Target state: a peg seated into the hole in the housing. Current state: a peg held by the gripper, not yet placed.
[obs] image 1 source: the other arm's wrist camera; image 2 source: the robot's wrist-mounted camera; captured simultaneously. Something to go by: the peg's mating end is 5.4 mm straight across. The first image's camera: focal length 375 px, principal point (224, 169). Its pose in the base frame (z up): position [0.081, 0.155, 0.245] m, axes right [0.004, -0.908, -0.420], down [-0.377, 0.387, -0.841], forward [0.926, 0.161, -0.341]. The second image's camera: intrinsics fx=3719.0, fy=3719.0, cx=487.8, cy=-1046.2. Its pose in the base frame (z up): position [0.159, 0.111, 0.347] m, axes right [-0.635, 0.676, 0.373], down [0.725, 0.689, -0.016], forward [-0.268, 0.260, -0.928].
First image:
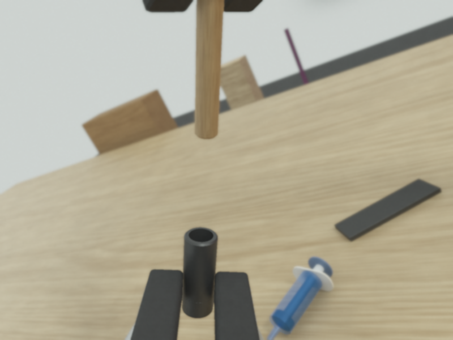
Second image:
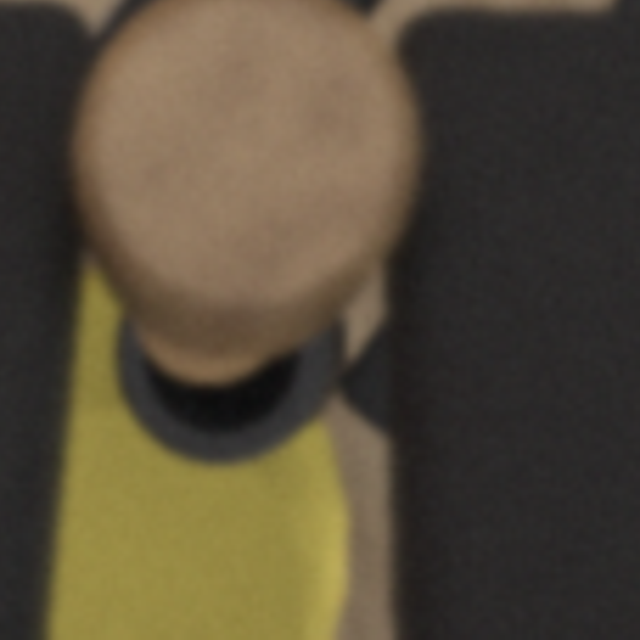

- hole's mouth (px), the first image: (201, 235)
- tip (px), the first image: (206, 135)
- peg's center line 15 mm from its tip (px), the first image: (208, 70)
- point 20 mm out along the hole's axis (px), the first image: (204, 164)
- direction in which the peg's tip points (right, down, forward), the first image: [-0.05, 0.88, 0.48]
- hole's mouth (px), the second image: (221, 349)
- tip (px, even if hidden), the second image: (210, 299)
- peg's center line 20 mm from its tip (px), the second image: (225, 240)
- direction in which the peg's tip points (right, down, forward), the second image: [-0.09, 0.41, 0.91]
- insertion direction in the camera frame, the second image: [0.00, 0.34, 0.94]
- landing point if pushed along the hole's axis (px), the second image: (254, 301)
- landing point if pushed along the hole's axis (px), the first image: (201, 239)
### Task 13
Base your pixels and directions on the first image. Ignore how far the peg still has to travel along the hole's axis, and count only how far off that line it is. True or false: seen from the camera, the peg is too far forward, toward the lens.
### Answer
True
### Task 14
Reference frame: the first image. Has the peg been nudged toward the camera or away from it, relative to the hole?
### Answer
Toward it
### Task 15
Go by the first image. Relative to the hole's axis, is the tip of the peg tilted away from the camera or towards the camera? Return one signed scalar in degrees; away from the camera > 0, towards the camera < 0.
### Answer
+7
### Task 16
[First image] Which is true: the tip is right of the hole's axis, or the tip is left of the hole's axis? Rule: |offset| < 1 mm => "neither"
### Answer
neither
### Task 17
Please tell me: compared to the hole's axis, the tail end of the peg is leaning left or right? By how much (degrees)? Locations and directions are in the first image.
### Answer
1 degree left
